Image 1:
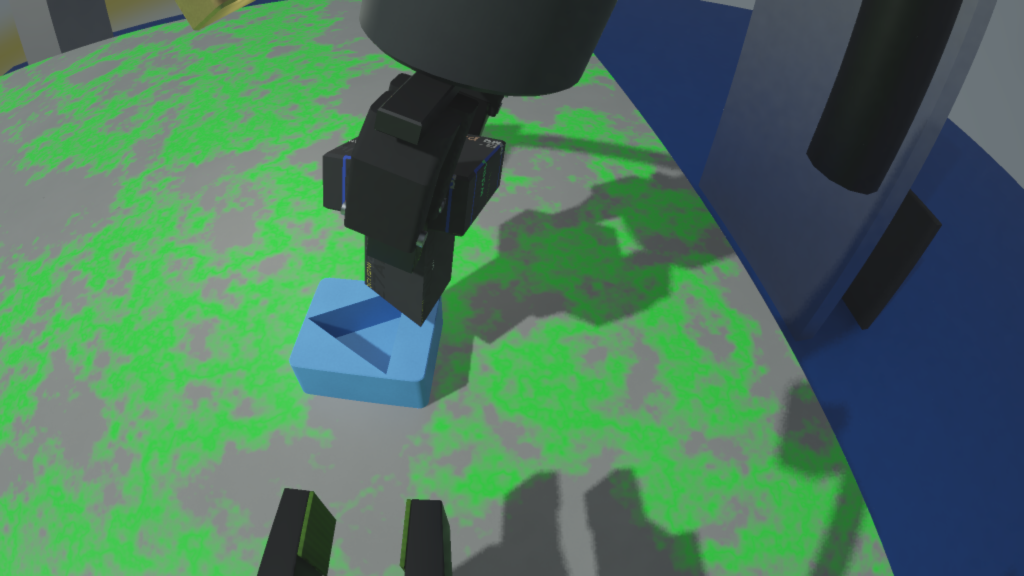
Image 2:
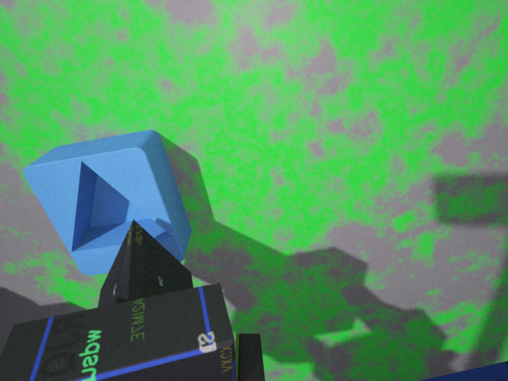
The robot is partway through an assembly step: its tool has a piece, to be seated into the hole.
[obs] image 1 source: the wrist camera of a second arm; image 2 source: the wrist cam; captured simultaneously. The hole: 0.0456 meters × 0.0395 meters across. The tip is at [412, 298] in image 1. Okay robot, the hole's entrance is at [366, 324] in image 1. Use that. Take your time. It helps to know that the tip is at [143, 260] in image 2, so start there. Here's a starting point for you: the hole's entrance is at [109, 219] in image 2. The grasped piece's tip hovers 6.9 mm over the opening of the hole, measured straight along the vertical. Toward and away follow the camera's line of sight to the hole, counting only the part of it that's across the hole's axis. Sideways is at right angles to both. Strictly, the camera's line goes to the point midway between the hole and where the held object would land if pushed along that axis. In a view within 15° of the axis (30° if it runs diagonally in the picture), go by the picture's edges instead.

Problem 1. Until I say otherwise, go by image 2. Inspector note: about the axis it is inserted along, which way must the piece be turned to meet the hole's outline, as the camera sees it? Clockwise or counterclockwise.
counterclockwise
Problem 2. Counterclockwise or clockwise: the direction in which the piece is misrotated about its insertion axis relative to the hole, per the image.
clockwise
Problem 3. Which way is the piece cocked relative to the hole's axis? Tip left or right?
Left
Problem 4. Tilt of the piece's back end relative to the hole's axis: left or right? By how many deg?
Right, 14°
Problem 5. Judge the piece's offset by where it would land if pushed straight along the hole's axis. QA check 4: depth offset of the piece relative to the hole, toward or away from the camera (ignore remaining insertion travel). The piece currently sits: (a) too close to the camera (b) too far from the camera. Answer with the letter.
b
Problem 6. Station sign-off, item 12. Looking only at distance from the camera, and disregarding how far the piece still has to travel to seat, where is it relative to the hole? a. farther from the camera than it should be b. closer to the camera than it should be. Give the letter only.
a
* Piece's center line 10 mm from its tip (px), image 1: [412, 277]
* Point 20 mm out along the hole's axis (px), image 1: [359, 291]
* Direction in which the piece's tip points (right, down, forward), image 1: [-0.14, 0.84, 0.52]
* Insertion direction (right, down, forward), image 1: [-0.07, 0.68, 0.73]
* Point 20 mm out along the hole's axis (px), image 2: [87, 251]
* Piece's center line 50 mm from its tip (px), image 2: [140, 376]
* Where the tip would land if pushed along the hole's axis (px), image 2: [147, 249]
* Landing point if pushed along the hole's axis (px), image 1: [413, 309]
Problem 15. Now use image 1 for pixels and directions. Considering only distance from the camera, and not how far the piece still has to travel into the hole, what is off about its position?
It is too far from the camera
